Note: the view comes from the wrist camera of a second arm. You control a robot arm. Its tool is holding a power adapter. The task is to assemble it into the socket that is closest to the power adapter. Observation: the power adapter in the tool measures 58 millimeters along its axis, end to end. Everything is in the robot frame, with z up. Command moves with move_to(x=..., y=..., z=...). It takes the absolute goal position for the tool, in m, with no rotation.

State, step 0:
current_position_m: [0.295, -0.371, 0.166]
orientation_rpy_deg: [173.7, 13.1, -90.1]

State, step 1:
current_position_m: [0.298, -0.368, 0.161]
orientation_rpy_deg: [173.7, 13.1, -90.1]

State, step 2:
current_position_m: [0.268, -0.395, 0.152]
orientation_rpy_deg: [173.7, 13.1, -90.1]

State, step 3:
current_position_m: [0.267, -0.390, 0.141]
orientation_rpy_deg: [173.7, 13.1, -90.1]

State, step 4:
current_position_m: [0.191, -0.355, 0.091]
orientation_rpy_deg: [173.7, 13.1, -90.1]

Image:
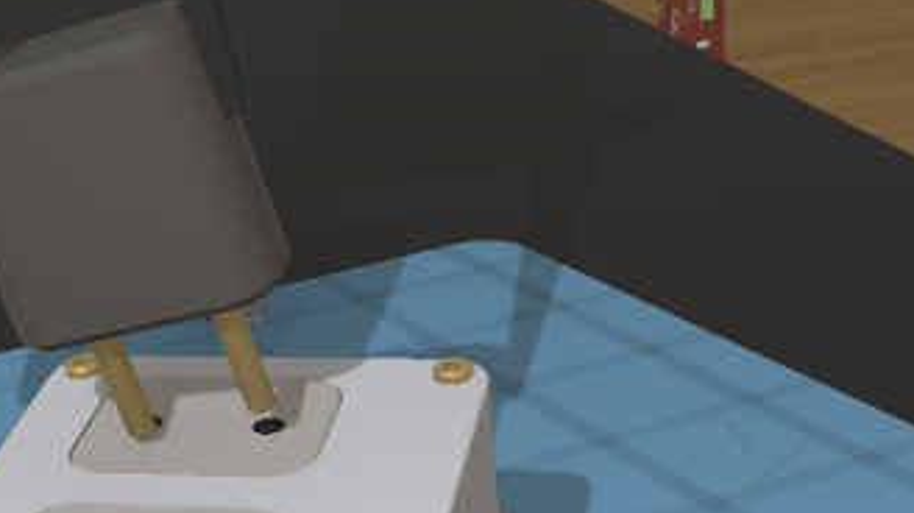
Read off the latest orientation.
[173.7, 13.1, -90.1]
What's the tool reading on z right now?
0.091 m
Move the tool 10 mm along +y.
move_to(x=0.191, y=-0.345, z=0.091)
